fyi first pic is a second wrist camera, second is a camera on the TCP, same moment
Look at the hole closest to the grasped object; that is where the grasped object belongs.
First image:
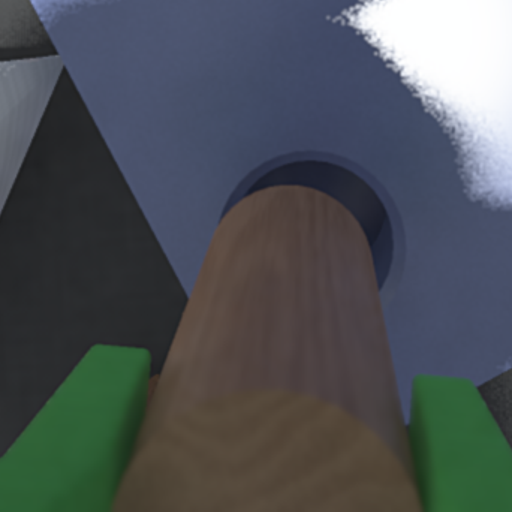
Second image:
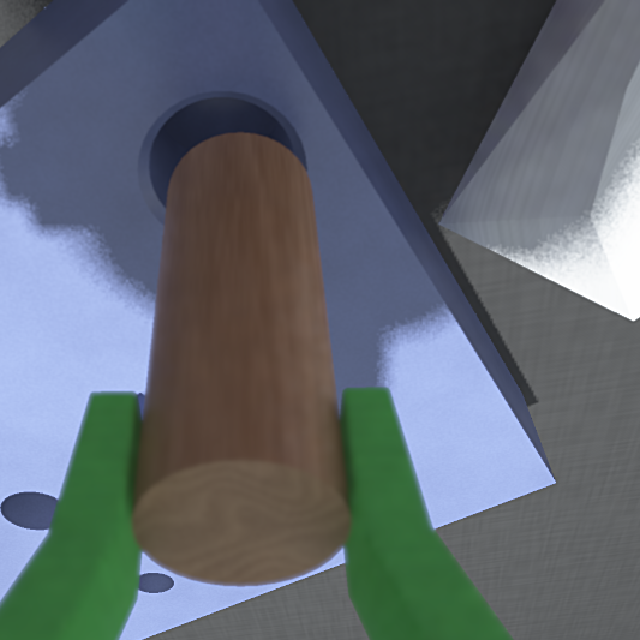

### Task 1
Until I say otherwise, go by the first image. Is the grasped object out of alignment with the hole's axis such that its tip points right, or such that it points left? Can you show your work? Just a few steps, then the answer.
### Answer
Tip at (289, 269)
50 mm back along its center line: (276, 424)
If it were straight, that would be at (259, 415)
The difference has a component of 18.1 px right
At about 9.64 px/mm, that's 18.1 / 9.64 = 1.9 mm
Its back end leans asin(1.9 / 50) = 2° that way, so its tip points left
Answer: Left
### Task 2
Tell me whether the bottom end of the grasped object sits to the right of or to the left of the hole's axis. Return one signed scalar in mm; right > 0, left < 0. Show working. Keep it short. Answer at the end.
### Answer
Tip at (289, 269), hole at (310, 246)
Gap along the axis ≈ 10.7 mm
Pushed straight in, it lands at (293, 249)
Its miss has a component of 16.8 px left
Scale that way ≈ 5.95 px/mm
Offset = 16.8 / 5.95 = 2.8 mm
Answer: -2.8
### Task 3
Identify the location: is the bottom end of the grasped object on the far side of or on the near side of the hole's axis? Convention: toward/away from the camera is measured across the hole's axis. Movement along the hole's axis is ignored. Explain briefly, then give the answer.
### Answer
The first image: tip at (289, 269), hole at (310, 246)
The second image: tip at (240, 203), hole at (222, 176)
Let g be the gap along the axis, d the offset away from the first image's camera, and s the offset to the right in the first image
s ≈ -2.8 mm
In the first image it looks 3.8 mm out along the axis: 0.27 g + 0.96 d + 0.03 s = 3.8
In the second image it looks 4.7 mm out along the axis: 0.5 g - 0.86 d - 0.08 s = 4.7
Solving: g = 10.7 mm, d = 1.0 mm
Answer: Far side
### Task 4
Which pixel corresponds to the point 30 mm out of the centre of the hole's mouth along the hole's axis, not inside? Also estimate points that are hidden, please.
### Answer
(302, 308)
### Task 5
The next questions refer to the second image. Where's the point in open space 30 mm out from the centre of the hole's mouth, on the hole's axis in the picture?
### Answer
(227, 274)
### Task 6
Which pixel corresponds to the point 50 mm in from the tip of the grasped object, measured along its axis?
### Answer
(241, 402)
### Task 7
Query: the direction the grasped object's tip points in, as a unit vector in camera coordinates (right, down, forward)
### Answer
[-0.02, -0.77, 0.64]
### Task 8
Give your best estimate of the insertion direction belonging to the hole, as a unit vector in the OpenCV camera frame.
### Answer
[-0.05, -0.78, 0.63]
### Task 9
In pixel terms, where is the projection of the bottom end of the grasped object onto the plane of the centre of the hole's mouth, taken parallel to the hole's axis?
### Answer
(238, 171)
